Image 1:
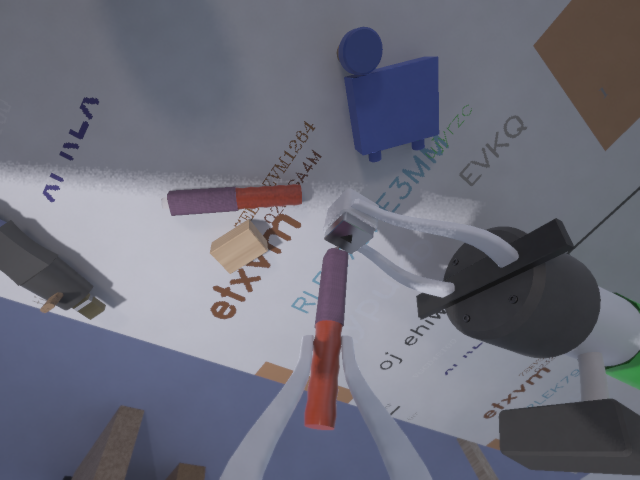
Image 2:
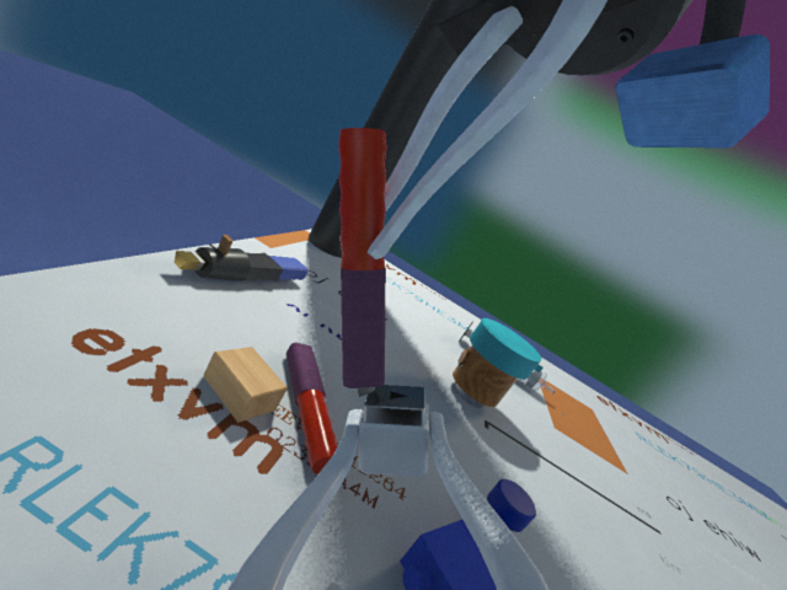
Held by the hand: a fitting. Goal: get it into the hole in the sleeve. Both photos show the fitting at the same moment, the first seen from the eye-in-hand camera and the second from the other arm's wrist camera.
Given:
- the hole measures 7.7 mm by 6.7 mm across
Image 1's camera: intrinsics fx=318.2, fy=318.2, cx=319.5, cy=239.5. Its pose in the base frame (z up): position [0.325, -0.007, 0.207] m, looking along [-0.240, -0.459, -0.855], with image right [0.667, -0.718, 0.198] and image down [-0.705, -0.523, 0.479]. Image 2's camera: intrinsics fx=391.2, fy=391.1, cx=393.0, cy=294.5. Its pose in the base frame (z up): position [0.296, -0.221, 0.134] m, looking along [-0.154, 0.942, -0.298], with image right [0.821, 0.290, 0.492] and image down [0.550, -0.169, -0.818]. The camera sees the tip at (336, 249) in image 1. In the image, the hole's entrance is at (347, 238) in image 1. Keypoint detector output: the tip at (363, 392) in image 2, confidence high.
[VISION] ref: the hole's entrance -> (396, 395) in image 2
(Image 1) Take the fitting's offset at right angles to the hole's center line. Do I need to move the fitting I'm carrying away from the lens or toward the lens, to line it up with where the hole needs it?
I need to move it toward the lens.
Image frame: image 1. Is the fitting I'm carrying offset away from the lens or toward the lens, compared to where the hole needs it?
It's offset away from the lens.
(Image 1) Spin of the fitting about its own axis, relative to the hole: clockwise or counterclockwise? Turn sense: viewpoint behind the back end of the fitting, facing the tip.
Counterclockwise
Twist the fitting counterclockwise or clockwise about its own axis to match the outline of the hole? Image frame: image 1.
Clockwise
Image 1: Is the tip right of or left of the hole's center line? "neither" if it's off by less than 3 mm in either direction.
Left
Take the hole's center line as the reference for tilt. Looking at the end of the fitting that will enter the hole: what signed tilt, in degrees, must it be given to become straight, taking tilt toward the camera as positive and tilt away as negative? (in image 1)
-3°
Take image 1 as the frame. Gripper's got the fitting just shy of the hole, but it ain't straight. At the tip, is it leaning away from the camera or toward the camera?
Toward
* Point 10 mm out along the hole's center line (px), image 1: (345, 252)
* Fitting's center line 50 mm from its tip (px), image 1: (327, 335)
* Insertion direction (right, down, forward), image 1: [0.18, -0.75, 0.64]
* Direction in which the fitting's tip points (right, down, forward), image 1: [0.11, -0.79, 0.60]
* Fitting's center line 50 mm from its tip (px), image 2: (363, 253)
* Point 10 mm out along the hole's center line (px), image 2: (397, 368)
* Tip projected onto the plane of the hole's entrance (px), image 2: (363, 393)
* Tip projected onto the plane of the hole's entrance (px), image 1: (336, 248)
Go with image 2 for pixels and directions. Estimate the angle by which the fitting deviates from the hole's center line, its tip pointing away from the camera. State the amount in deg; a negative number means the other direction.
5
